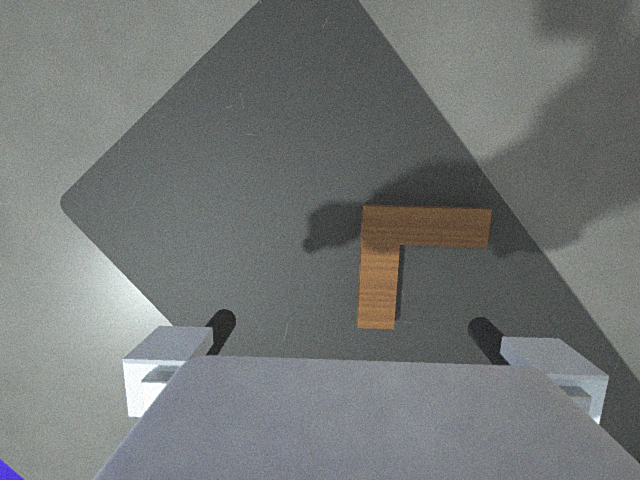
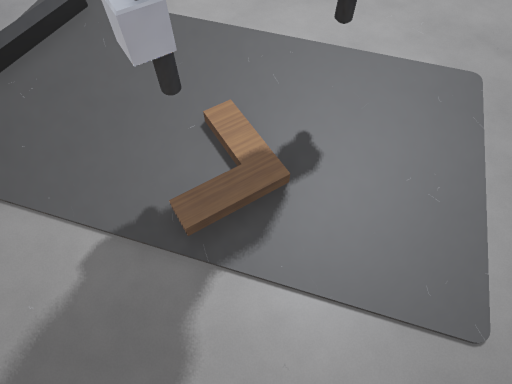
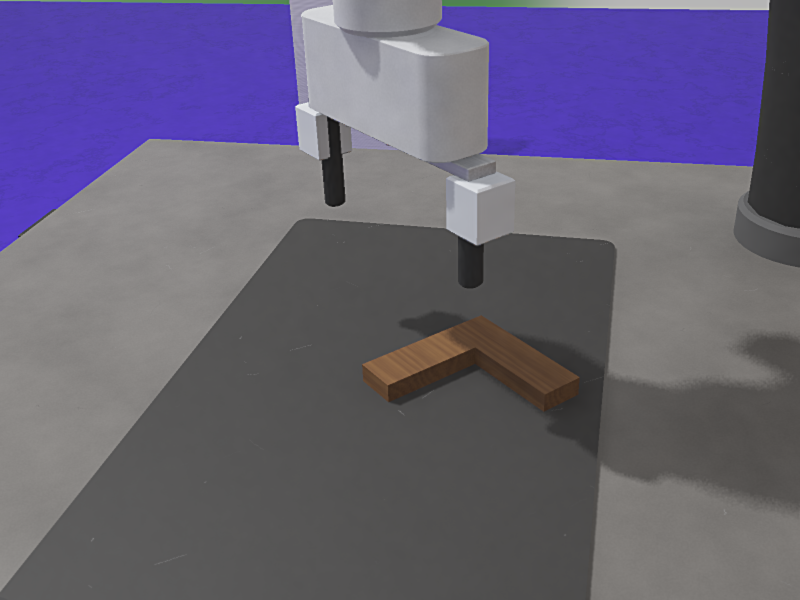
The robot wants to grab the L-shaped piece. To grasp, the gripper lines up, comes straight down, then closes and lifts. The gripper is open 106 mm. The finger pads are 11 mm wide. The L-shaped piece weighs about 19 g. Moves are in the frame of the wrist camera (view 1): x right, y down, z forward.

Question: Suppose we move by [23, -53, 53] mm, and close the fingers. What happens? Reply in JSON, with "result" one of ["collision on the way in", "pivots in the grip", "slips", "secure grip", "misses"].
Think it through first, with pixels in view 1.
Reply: Open fingertips: [294, 215] and [467, 219]
Their height above the table: 5 mm
Way in: a finger hits the L-shaped piece at [476, 227].
Answer: {"result": "collision on the way in"}
